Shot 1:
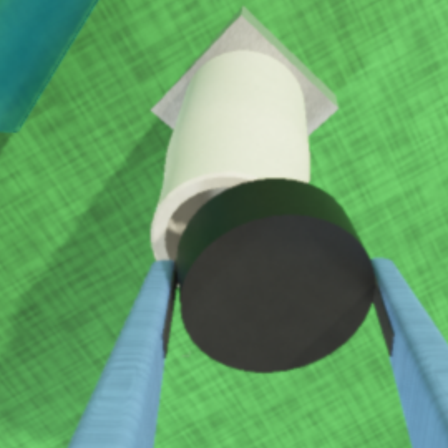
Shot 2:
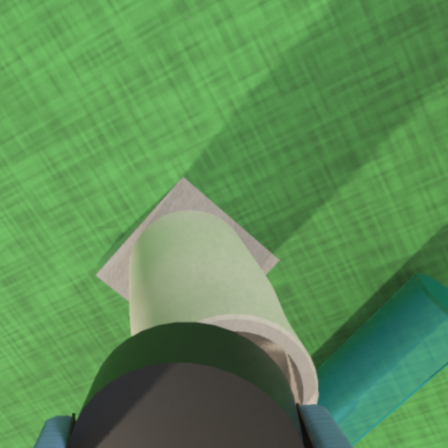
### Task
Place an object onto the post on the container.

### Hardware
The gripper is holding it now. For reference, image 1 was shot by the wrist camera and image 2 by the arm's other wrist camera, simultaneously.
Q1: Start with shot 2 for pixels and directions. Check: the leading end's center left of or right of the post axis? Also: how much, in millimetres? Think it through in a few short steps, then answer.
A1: Leading end at (191, 417), post at (230, 399)
Gap along the axis ≈ 5.3 mm
Pushed straight on, it lands at (188, 403)
Its miss has a component of 41.8 px left
Scale that way ≈ 4.55 px/mm
Offset = 41.8 / 4.55 = 9.2 mm
=> left, 9.2 mm
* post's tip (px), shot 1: (229, 243)
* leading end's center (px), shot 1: (266, 256)
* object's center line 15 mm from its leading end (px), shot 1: (277, 294)
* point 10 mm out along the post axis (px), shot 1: (227, 267)
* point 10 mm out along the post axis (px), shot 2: (239, 427)
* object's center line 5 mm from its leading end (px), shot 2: (189, 432)
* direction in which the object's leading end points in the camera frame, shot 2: [0.12, -0.22, 0.97]
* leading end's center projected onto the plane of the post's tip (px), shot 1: (267, 244)
